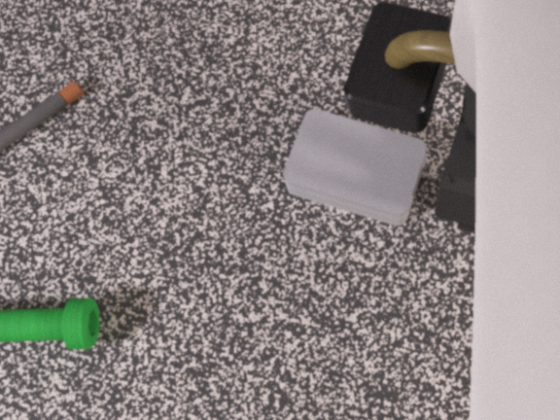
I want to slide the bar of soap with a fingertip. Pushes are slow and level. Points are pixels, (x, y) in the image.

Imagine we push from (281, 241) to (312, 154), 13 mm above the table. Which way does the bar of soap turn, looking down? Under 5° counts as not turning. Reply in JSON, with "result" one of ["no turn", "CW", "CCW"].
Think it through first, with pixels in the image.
In the image, it goes mostly up.
The center of mass is at (355, 167).
The push's line passes left of the center of mass.
Pushing up, left of the center of mass, turns it clockwise.
Answer: {"result": "CW"}
